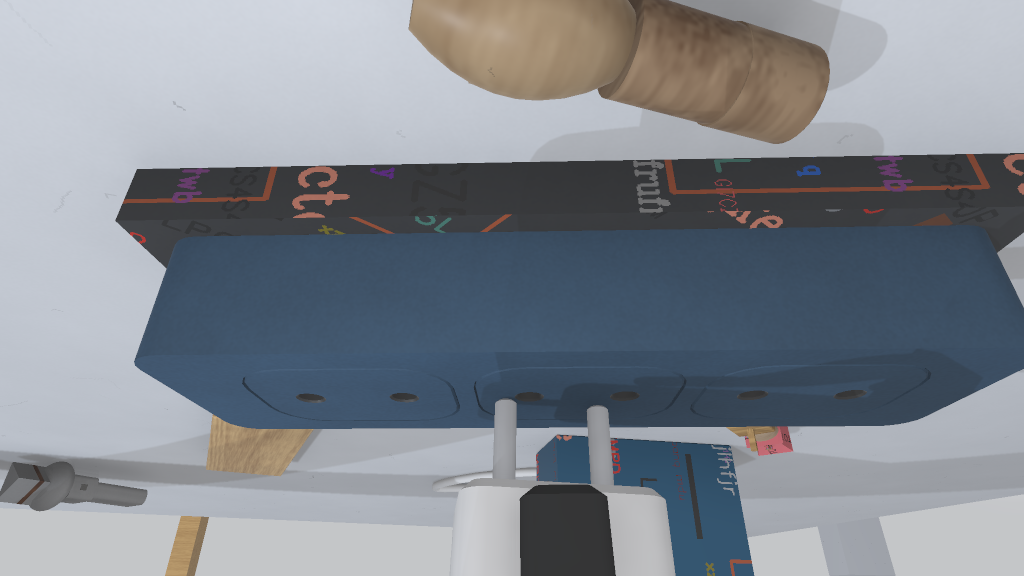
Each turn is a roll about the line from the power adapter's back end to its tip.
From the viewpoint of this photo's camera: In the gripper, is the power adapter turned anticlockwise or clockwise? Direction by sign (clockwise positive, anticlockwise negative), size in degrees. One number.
+10
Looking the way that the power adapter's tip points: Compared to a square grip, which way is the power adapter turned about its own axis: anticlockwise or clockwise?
Clockwise
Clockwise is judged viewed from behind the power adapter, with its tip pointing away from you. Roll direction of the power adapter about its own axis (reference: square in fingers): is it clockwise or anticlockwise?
Clockwise
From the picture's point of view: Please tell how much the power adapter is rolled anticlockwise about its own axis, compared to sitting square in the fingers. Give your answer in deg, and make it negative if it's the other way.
-10
